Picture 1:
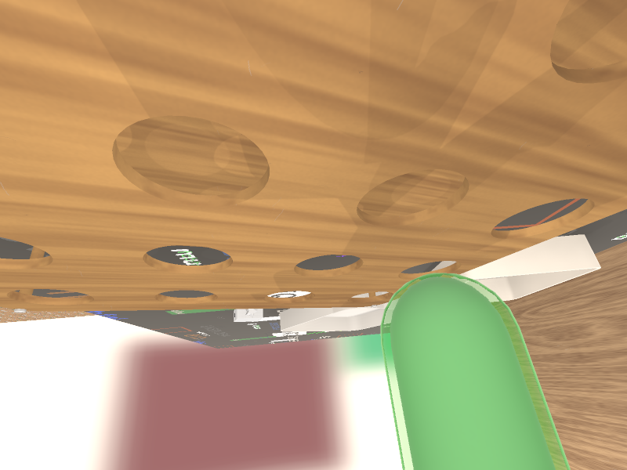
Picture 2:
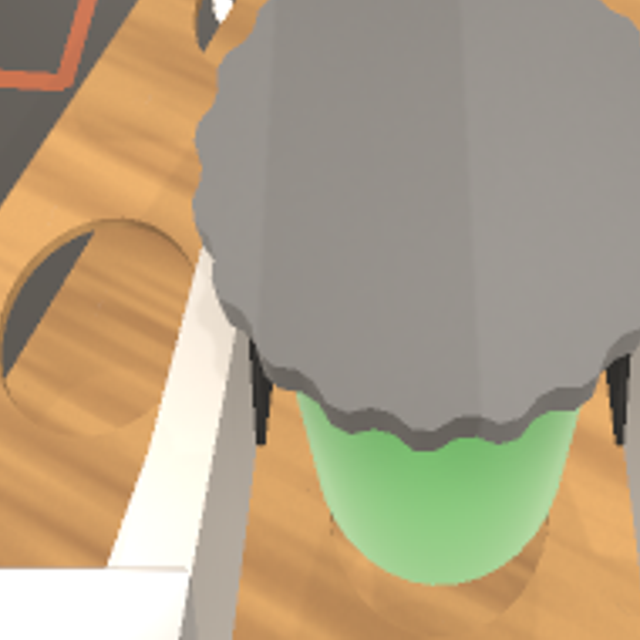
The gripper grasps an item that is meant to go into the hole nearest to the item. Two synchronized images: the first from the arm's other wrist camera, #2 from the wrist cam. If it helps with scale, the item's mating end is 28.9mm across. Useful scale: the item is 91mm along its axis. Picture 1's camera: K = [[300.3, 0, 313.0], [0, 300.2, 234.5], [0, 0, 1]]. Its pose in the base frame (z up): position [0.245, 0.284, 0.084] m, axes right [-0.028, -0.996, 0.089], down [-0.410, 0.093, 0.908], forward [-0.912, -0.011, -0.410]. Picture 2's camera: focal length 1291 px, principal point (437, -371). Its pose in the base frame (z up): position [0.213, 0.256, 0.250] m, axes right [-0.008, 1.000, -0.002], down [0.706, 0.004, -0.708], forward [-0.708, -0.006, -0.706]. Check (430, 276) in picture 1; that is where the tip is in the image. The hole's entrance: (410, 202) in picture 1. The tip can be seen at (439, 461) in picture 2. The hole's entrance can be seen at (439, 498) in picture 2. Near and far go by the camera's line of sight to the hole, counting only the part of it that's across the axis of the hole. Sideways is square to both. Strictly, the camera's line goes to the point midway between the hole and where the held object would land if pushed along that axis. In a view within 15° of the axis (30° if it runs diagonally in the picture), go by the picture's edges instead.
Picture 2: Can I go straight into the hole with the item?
Yes. It's lined up and straight, so guide it straight in.
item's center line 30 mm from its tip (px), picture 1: (466, 419)
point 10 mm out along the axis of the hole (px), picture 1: (419, 235)
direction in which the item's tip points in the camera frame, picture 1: [-0.09, -0.91, 0.41]
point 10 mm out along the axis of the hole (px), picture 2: (439, 480)
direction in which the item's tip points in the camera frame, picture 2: [0.00, 0.71, 0.71]
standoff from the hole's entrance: 21.1 mm
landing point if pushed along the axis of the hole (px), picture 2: (439, 501)
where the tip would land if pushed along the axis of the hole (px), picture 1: (410, 201)
